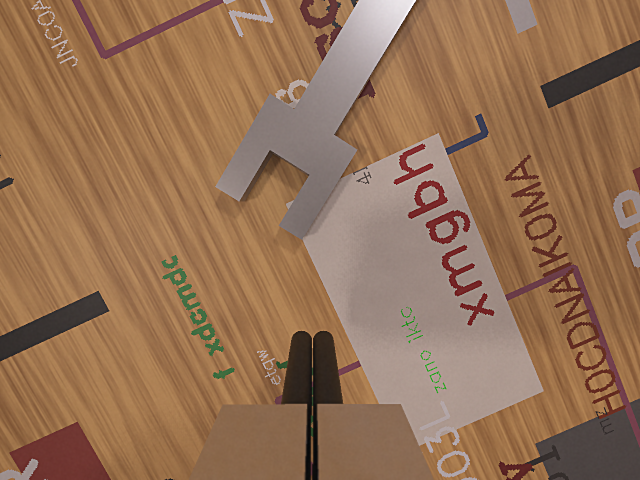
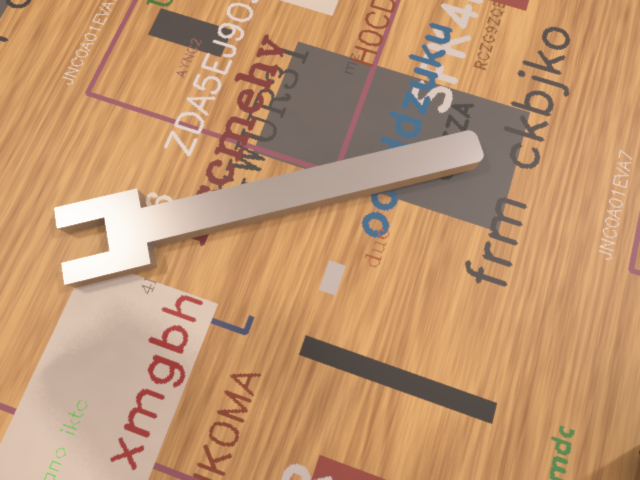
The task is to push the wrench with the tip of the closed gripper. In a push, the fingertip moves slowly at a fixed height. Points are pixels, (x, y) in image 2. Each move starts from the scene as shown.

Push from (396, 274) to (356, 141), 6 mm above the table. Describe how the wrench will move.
It slides, and turns counterclockwise by about 15° (seen from above).

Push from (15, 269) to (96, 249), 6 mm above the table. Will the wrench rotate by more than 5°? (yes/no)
no

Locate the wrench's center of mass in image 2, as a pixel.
(257, 201)

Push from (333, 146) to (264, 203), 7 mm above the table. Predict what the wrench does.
It slides, and turns clockwise by about 10° (seen from above).

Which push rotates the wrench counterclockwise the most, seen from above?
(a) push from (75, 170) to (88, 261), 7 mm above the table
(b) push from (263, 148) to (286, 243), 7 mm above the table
(a)

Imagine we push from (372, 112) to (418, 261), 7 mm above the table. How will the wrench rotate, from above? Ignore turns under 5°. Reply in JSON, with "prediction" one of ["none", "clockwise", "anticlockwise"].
{"prediction": "clockwise"}

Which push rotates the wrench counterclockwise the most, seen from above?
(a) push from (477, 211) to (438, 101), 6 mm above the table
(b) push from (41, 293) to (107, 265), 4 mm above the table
(a)

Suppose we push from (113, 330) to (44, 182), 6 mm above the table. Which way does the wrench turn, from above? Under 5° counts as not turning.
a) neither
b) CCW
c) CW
c

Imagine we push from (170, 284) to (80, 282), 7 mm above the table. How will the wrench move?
It slides along with almost no turn.
